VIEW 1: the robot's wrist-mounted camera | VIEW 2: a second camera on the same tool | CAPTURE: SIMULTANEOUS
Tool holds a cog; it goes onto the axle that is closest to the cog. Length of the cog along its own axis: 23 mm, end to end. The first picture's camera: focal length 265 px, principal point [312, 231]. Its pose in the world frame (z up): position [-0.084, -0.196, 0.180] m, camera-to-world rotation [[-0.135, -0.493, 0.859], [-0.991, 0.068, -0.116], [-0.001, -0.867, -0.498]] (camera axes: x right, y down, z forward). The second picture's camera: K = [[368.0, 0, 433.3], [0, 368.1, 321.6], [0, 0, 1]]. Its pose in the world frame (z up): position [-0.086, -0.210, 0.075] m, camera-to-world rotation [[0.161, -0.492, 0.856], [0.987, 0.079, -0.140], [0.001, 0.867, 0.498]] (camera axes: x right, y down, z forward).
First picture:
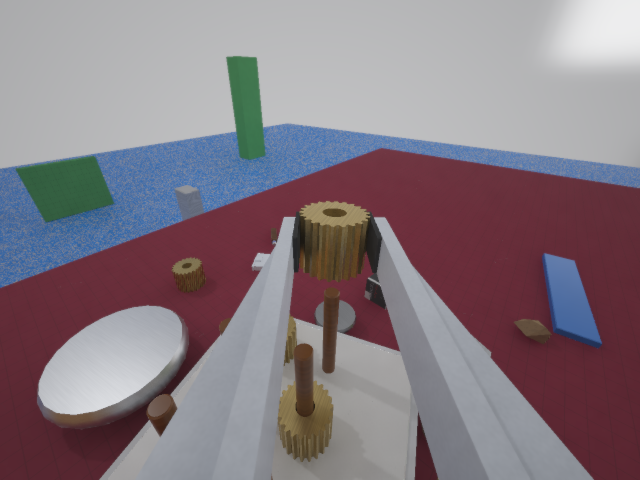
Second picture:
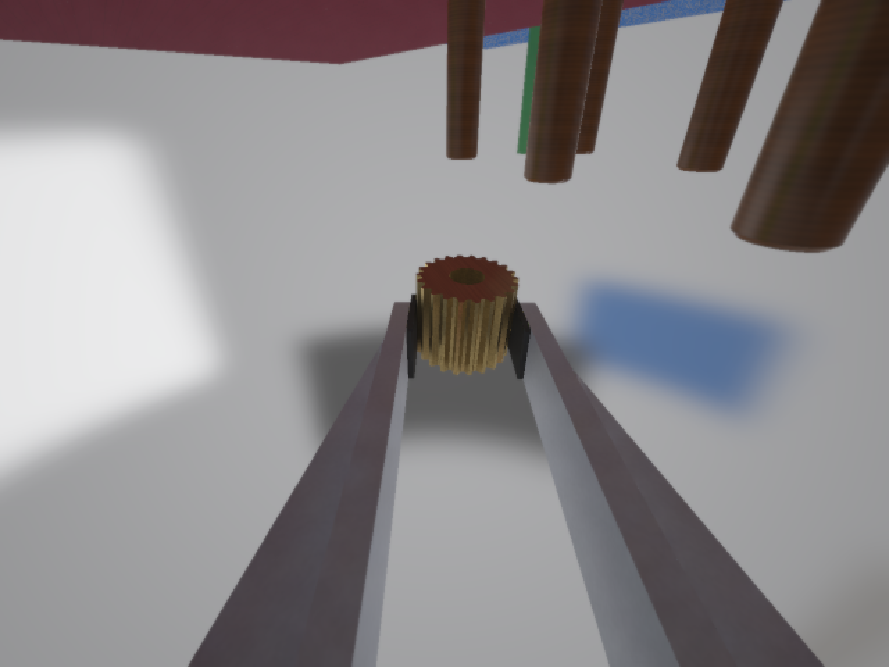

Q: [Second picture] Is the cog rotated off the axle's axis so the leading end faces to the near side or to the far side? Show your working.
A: Leading end at [467, 276]
20 mm back along its center line: [462, 336]
If it were straight, that would be at [464, 339]
The difference has a component of 2.8 px to the far side
At about 1.82 px/mm, that's 2.8 / 1.82 = 1.5 mm
Its tail end leans asin(1.5 / 20) = 4° that way, so its leading end points to the near side
=> near side
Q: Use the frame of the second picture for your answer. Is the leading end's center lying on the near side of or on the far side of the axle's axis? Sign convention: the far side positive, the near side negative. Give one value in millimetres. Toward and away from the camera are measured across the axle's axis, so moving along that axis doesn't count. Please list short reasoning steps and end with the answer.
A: The second picture: leading end at [467, 276], axle at [461, 158]
The first picture: leading end at [331, 263], axle at [331, 291]
Let g be the gap along the axis, d the offset away from the second picture's camera, and s the offset to the right in the second picture
s ≈ 2.7 mm
In the second picture it looks 28.4 mm out along the axis: 0.99 g - 0.1 d = 28.4
In the first picture it looks 11.9 mm out along the axis: 0.74 g + 0.67 d - 0.1 s = 11.9
Solving: g = 27.5 mm, d = -12.2 mm
=> -12.2
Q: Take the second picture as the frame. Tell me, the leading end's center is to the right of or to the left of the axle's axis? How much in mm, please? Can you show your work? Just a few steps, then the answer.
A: Leading end at [467, 276], axle at [461, 158]
Gap along the axis ≈ 27.3 mm
Pushed straight on, it lands at [472, 164]
Its miss has a component of 11.3 px right
Scale that way ≈ 4.15 px/mm
Offset = 11.3 / 4.15 = 2.7 mm
=> right, 2.7 mm
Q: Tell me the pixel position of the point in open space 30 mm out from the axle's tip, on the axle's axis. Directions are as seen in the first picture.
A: [334, 242]
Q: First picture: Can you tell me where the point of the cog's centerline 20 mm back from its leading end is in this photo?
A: [334, 219]
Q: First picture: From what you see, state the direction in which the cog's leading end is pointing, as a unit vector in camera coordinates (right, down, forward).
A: [-0.03, 0.90, 0.43]
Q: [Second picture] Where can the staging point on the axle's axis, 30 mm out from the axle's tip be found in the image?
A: [457, 268]
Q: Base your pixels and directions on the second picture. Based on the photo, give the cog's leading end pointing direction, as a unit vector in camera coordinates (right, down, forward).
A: [0.02, -0.82, -0.57]
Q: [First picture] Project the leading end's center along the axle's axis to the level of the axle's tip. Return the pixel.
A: [329, 309]
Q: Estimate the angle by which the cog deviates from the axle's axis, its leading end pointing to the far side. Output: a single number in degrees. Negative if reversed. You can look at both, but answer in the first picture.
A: -5
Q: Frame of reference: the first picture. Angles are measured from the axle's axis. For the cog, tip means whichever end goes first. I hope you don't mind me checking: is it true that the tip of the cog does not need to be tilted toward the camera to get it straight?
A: Yes
